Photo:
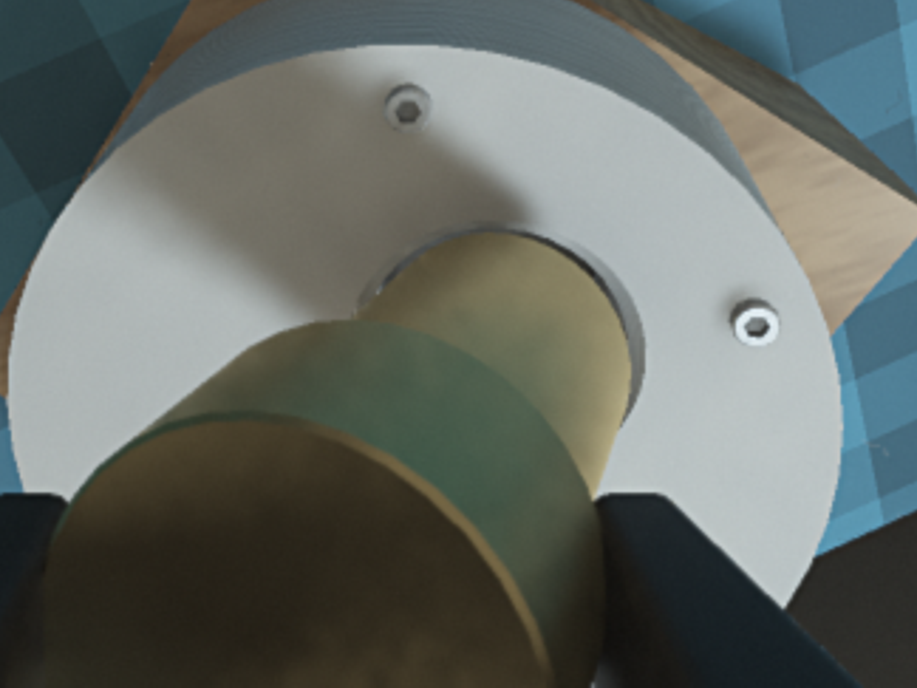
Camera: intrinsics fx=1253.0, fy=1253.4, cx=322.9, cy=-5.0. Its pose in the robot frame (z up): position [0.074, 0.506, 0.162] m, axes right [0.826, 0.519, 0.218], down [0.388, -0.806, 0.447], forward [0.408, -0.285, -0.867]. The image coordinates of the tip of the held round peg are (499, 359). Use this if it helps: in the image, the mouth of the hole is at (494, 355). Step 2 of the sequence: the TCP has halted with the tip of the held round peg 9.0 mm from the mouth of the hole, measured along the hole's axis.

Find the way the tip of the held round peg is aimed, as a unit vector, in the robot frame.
[0.65, -0.04, -0.76]
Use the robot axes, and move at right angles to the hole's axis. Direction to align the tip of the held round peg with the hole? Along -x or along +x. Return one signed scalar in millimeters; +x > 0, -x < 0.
+2
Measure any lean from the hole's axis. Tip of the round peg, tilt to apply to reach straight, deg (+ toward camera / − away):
13°
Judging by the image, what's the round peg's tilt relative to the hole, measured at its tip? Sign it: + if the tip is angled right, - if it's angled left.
14°
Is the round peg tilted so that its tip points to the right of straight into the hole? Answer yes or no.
yes
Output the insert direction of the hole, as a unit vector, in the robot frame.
[0.37, 0.00, -0.93]
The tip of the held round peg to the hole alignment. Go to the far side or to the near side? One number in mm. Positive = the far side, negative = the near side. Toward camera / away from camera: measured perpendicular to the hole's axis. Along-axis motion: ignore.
+5
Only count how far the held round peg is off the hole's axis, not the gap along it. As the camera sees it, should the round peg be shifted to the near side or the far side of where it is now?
the far side
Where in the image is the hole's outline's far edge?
(500, 468)
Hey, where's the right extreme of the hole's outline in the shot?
(629, 352)
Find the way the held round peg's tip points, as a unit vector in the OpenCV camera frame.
[0.35, -0.06, 0.93]
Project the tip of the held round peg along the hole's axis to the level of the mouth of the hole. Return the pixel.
(497, 319)
